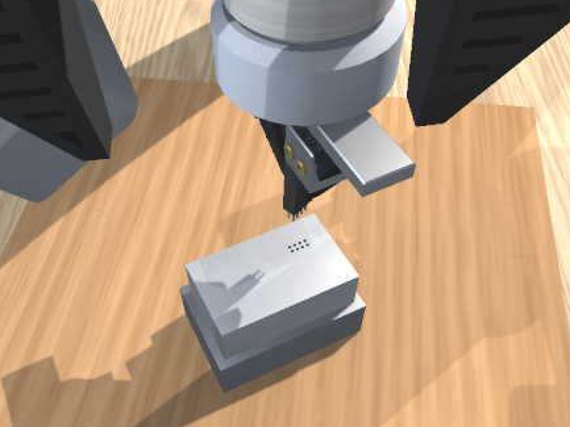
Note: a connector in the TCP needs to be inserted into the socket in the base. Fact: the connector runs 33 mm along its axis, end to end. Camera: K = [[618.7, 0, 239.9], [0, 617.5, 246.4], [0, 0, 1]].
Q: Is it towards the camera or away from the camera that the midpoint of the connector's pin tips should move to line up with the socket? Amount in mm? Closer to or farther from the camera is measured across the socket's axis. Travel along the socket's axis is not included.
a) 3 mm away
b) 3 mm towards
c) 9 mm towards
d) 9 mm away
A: a
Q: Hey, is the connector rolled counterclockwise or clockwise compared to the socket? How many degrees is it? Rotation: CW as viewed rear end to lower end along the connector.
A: 21° counterclockwise
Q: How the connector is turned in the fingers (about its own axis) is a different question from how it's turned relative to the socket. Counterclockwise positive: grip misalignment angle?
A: +21°
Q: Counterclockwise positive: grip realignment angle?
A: -21°
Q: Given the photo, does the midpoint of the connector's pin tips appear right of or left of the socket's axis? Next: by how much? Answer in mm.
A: 1 mm left
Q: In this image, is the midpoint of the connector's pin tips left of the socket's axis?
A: Yes
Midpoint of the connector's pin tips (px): [296, 213]
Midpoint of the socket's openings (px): [298, 245]
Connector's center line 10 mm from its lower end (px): [298, 198]
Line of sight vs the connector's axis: 38°
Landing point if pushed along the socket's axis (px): [295, 250]
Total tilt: 2°
